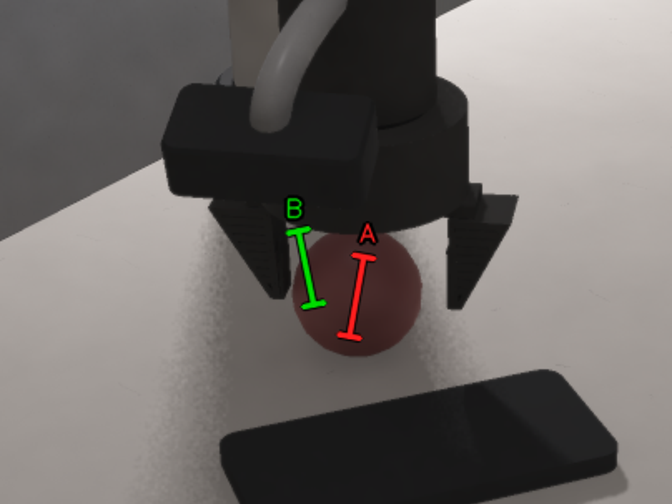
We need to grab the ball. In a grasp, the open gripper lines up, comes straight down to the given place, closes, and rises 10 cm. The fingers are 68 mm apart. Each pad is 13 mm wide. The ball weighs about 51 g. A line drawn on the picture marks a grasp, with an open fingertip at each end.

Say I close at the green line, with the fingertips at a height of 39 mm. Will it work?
No
